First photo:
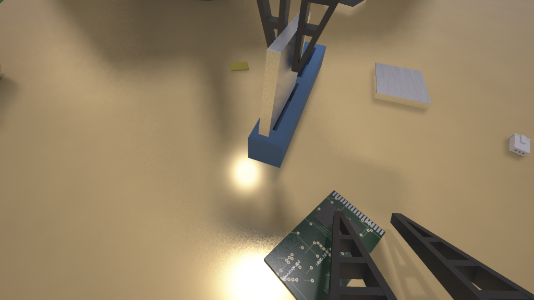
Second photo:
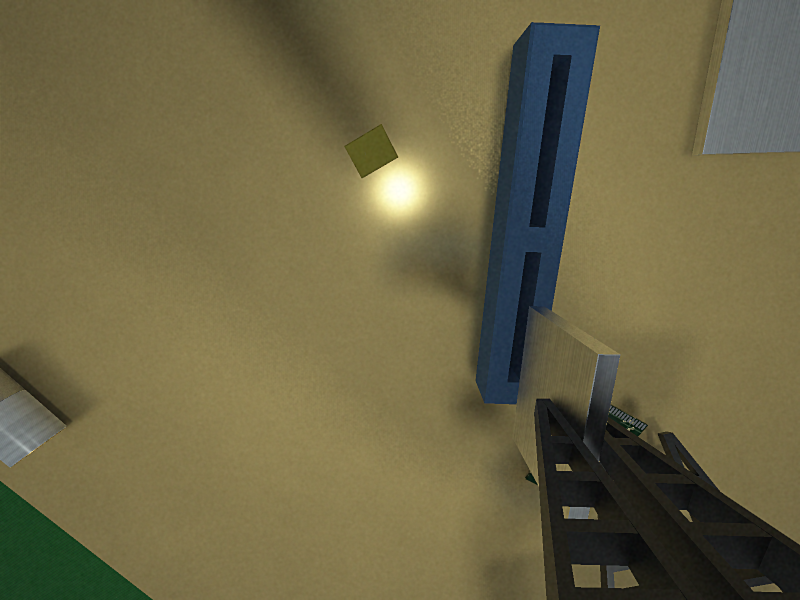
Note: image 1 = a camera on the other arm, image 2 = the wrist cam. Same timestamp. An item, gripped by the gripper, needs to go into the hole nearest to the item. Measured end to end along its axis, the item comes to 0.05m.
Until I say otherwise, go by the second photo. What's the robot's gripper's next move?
Swing the item's tail end 2.6 deg toward the bottom of the picture, pivoting on its leading end. Shift the item 20.0 mm toward the top of the picture. Then push it straight in.

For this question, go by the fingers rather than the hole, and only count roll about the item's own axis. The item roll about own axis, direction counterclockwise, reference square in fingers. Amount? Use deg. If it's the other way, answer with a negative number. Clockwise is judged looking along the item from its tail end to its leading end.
0.0
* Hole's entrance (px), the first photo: x=284, y=103
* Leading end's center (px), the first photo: x=279, y=106
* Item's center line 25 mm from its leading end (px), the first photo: x=284, y=72
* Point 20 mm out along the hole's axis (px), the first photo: x=288, y=80
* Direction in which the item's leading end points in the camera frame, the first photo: [-0.10, 0.67, 0.74]
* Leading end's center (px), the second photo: x=527, y=374
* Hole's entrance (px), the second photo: x=523, y=320
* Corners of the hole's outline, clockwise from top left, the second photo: x=525, y=251, x=541, y=252, x=521, y=382, x=507, y=382
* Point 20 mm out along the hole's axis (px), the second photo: x=540, y=338
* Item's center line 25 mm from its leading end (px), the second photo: x=553, y=406
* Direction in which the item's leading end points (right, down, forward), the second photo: [-0.03, -0.25, 0.97]
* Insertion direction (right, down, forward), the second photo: [0.00, -0.29, 0.96]
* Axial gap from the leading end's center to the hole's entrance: 12.0 mm
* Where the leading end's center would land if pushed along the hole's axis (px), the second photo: x=518, y=362
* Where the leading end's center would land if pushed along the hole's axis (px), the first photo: x=277, y=120
